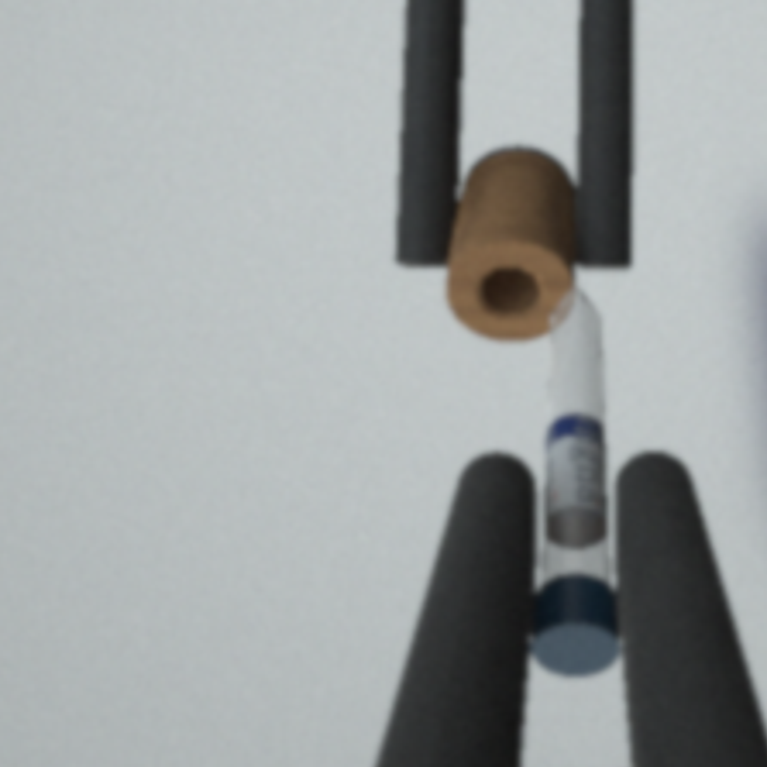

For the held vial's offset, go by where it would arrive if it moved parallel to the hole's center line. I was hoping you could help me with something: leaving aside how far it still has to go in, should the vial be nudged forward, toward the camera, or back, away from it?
back

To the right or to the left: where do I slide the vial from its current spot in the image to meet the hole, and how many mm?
To the left, 12.4 mm

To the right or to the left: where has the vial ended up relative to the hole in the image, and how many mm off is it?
To the right, 12.4 mm

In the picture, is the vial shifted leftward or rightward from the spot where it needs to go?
It's shifted rightward.

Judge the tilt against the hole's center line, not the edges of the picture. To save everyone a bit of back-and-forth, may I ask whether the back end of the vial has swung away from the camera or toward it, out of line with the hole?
Away

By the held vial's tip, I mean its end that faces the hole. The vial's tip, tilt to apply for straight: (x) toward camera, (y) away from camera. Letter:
y

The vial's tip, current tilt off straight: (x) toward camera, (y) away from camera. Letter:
x
